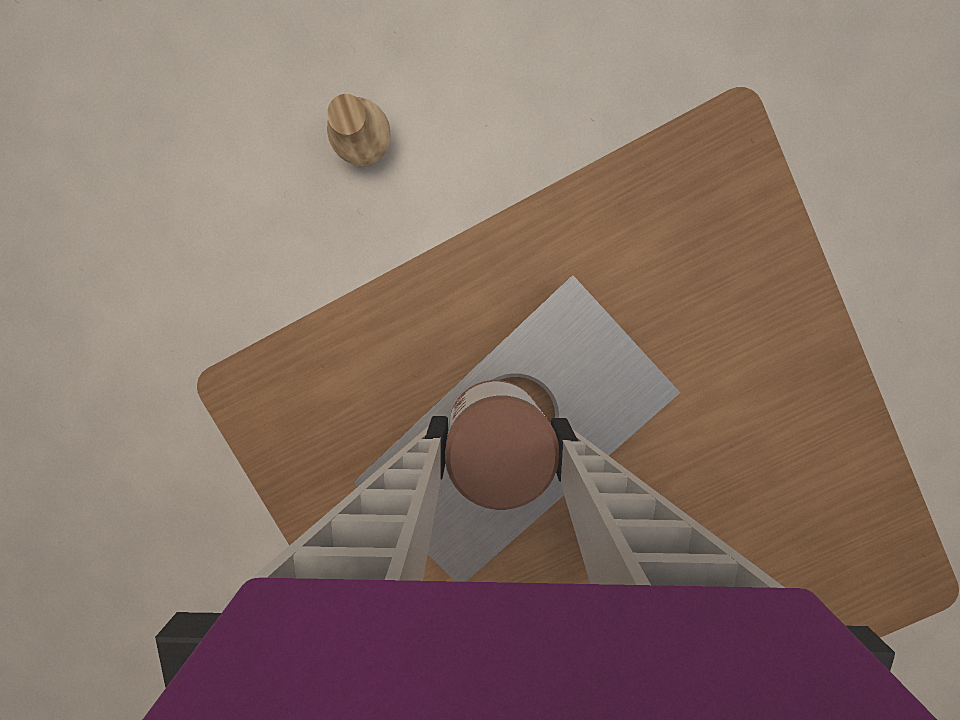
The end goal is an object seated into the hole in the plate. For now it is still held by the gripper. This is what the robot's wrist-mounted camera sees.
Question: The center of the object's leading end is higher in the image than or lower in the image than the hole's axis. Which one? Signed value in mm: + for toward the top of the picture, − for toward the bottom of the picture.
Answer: +4.8

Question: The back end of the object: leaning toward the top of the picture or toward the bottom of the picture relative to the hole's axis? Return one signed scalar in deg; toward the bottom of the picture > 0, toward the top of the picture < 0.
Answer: 0

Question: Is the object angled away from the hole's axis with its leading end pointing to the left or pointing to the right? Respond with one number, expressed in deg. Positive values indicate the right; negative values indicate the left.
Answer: -3

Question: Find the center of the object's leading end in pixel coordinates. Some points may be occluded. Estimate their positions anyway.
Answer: [494, 423]

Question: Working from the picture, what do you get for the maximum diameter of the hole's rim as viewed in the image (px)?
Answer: 81 px

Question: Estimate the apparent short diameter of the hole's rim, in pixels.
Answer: 78 px

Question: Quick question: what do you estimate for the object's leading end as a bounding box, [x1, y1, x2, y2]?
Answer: [453, 383, 535, 462]

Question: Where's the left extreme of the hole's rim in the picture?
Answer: [474, 417]

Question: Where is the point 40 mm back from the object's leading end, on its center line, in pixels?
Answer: [501, 453]

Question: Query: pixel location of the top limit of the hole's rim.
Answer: [515, 377]

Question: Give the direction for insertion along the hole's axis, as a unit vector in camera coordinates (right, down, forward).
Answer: [0.01, -0.13, 0.99]

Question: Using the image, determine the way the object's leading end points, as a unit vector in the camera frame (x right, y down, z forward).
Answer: [-0.04, -0.13, 0.99]

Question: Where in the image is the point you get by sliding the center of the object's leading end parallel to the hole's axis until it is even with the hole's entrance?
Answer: [493, 408]

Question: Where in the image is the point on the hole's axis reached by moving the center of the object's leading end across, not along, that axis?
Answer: [519, 433]
